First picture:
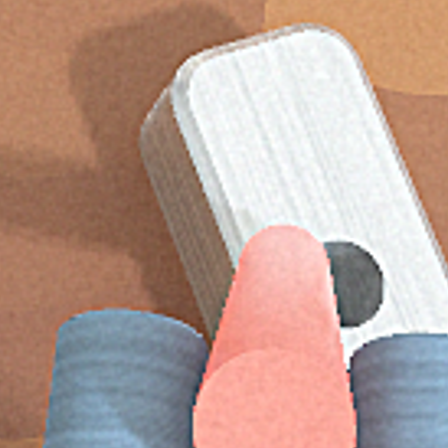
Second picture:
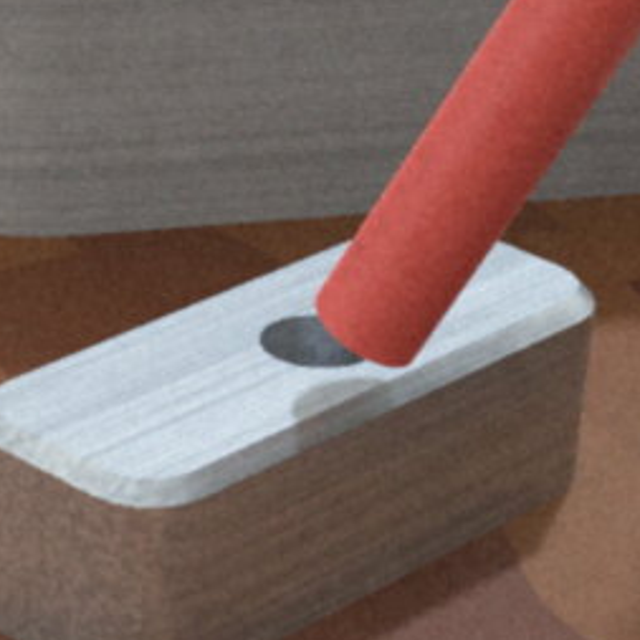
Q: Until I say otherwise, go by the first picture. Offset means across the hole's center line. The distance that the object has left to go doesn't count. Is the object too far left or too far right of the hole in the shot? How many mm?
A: Left, 9.2 mm
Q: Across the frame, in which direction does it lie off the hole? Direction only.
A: left
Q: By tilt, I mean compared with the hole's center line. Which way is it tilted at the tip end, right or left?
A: right
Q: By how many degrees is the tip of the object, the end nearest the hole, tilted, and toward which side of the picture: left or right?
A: 18° to the right
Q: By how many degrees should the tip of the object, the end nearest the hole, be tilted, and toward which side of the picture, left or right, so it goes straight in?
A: 18° to the left
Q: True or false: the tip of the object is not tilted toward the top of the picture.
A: False
